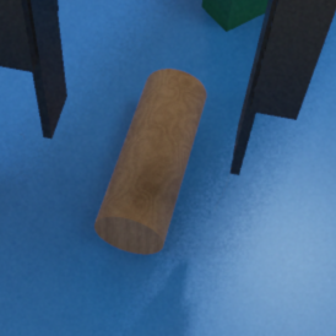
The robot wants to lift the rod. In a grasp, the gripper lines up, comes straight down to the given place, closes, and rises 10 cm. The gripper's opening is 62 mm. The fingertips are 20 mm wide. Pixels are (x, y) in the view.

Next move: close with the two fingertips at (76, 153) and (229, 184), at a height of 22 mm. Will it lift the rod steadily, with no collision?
No.
